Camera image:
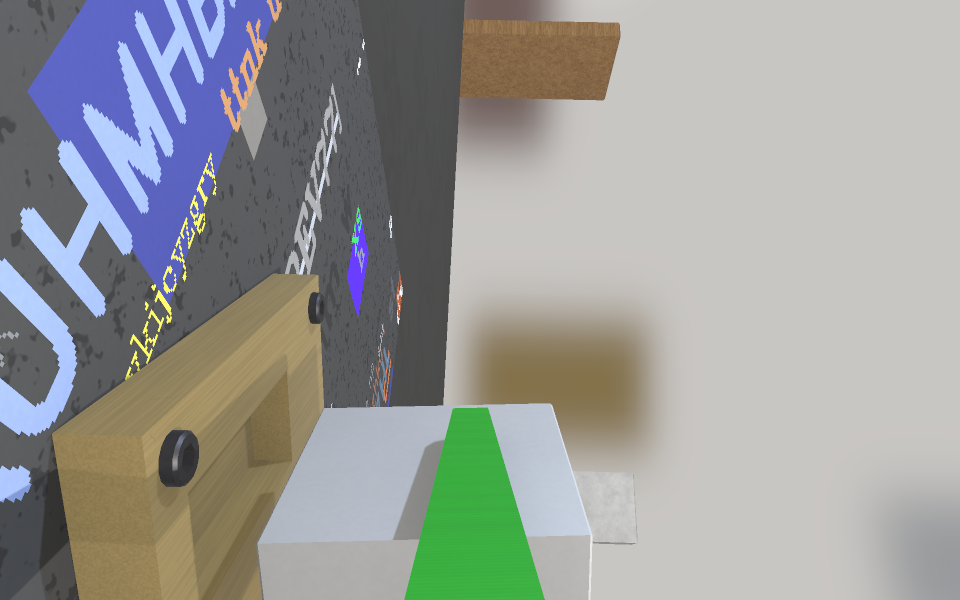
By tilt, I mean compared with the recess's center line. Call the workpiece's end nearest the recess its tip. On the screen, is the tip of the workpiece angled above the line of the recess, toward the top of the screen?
No

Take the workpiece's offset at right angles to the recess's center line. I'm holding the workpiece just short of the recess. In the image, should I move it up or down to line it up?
up

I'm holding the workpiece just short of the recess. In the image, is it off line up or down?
down

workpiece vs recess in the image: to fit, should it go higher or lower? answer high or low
high

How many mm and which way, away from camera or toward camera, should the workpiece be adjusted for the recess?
3.4 mm away from the camera.

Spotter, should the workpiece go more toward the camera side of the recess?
No

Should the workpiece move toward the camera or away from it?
away
